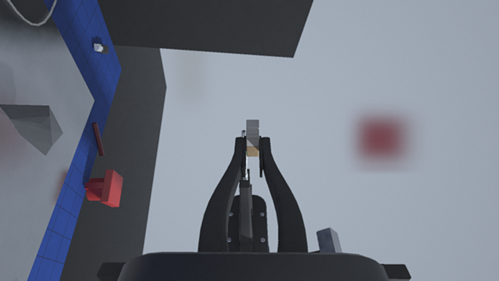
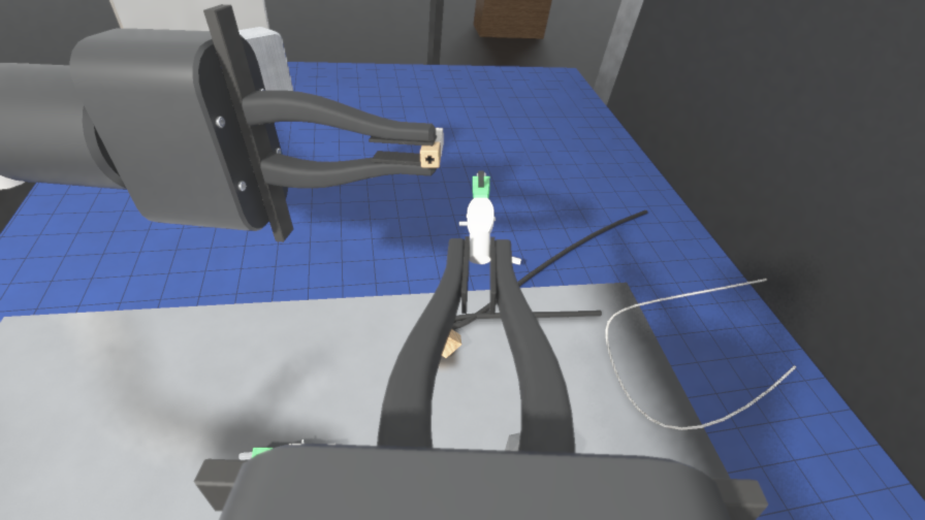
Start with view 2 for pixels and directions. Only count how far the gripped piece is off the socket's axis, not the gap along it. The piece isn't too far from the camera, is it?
Yes, it is.
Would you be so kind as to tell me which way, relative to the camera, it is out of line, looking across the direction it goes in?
Away from the camera
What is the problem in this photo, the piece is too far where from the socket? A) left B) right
B
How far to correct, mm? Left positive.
26 mm
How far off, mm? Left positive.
-26 mm
